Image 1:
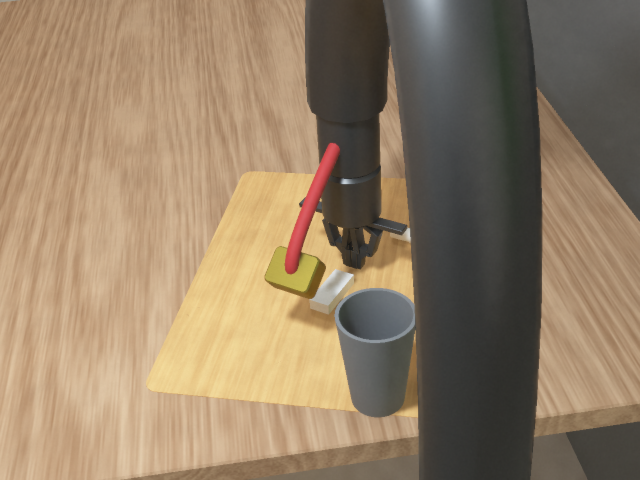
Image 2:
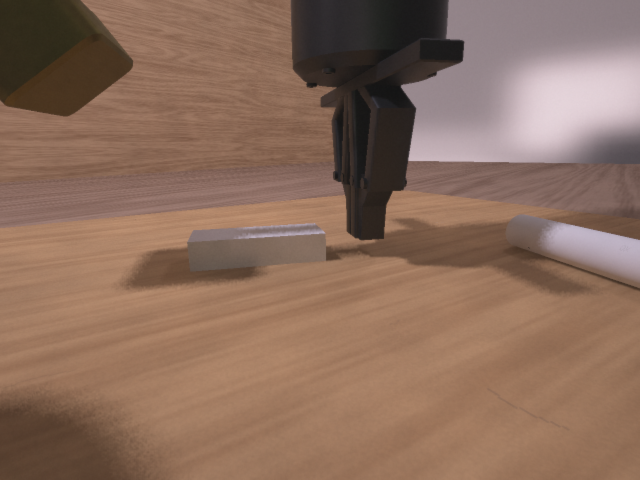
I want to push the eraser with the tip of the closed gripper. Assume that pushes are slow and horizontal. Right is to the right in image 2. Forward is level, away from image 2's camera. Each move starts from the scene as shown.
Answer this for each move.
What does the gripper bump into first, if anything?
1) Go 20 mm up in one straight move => Nothing
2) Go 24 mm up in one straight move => Nothing
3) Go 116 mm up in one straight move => Nothing
